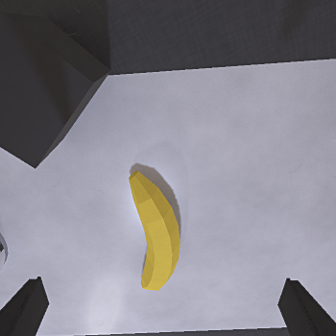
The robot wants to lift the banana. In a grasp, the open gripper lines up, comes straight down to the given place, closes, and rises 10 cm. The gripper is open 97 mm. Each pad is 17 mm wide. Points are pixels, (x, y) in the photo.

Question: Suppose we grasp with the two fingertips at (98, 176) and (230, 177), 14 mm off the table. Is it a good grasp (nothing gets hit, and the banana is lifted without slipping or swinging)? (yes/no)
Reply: no
